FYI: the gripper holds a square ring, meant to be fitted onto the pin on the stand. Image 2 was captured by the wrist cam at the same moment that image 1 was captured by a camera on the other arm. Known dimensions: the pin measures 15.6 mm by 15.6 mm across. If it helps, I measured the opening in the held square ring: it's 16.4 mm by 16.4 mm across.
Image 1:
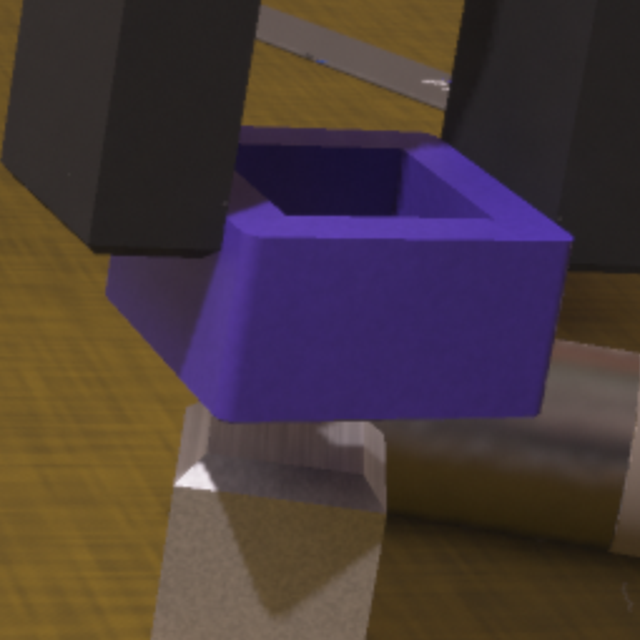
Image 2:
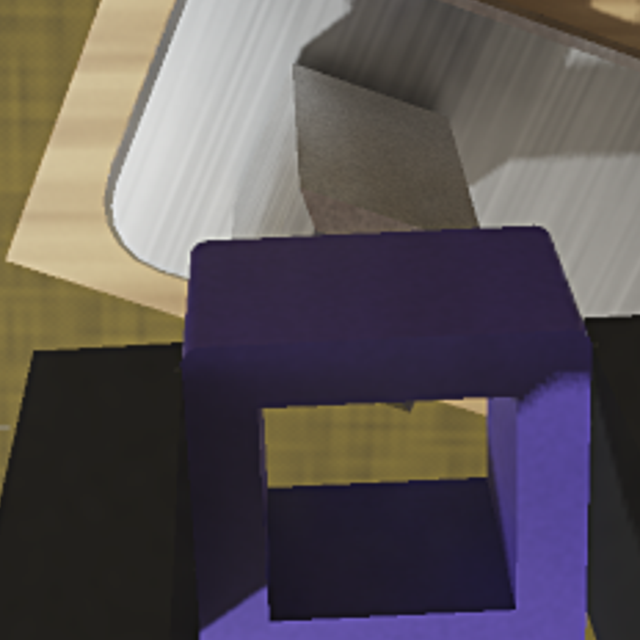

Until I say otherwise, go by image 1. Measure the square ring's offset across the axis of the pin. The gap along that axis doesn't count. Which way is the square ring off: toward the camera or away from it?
Toward the camera, 1 mm.
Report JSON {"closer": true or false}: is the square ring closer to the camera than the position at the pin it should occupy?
{"closer": true}
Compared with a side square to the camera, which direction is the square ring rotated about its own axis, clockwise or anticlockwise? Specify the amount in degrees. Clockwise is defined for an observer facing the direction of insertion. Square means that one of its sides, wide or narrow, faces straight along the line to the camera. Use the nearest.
26° anticlockwise
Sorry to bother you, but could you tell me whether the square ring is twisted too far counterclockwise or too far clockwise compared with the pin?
Counterclockwise
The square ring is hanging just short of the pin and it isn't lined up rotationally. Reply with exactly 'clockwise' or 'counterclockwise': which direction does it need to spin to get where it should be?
clockwise
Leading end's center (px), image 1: (318, 355)
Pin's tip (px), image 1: (287, 434)
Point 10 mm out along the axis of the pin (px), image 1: (307, 310)
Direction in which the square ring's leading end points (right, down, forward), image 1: [-0.17, 0.95, 0.26]
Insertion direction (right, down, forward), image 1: [-0.17, 0.95, 0.26]
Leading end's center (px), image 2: (374, 387)
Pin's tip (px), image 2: (357, 316)
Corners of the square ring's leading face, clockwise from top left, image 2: (189, 239), (551, 222), (547, 525), (209, 541)
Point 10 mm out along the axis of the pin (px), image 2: (366, 392)
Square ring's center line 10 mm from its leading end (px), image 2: (385, 474)
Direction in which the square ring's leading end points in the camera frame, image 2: [-0.02, -0.30, 0.95]
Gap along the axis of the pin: 7 mm
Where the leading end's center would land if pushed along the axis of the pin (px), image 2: (367, 334)
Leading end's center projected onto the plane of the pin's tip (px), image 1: (304, 442)
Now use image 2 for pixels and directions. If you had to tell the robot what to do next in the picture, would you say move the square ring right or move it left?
I'd say move it left.
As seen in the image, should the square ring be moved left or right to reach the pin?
Left
